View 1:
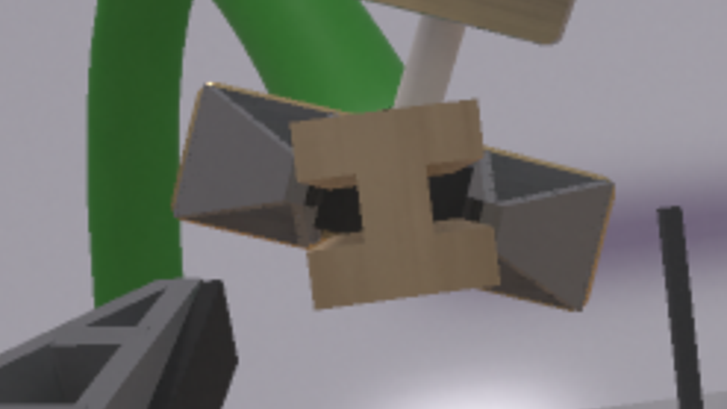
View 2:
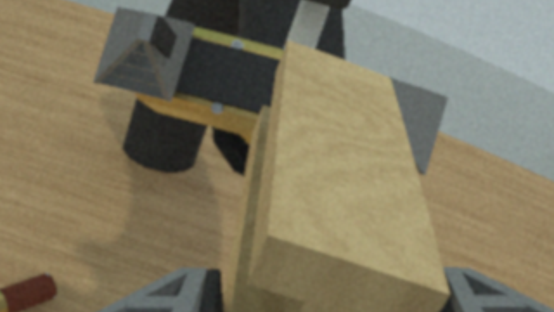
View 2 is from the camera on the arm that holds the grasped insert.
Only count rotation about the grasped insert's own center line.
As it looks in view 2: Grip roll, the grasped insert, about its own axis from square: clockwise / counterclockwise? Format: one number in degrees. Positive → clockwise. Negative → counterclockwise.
21
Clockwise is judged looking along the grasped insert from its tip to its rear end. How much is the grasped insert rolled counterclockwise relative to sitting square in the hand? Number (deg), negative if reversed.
21
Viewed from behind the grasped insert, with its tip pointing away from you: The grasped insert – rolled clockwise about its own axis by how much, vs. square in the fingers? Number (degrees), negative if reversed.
21
